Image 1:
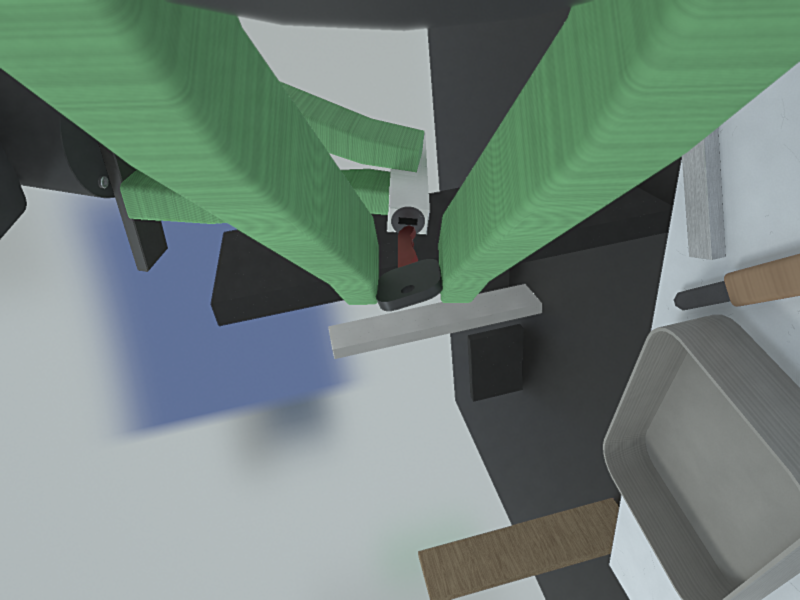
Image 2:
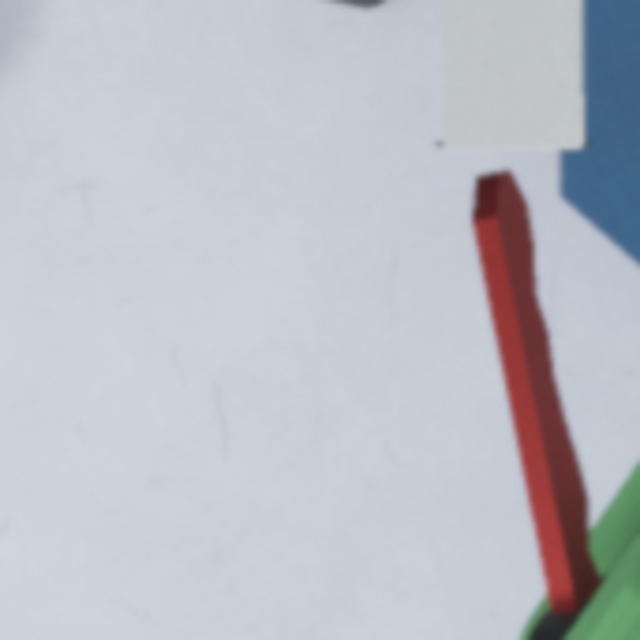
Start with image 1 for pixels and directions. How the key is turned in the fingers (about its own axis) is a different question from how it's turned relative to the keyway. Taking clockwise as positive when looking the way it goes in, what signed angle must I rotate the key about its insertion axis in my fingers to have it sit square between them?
18.4°
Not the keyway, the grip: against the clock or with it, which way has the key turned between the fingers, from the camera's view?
against
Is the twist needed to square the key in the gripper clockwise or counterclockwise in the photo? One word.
clockwise
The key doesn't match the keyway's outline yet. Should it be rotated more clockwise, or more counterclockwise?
It should be rotated more clockwise.
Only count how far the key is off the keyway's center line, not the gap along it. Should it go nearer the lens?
Yes
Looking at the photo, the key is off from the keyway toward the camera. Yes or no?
No
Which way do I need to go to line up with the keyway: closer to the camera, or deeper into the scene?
Closer to the camera.
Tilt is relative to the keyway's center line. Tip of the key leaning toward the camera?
No
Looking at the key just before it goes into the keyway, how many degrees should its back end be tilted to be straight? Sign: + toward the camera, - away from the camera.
-11.2°
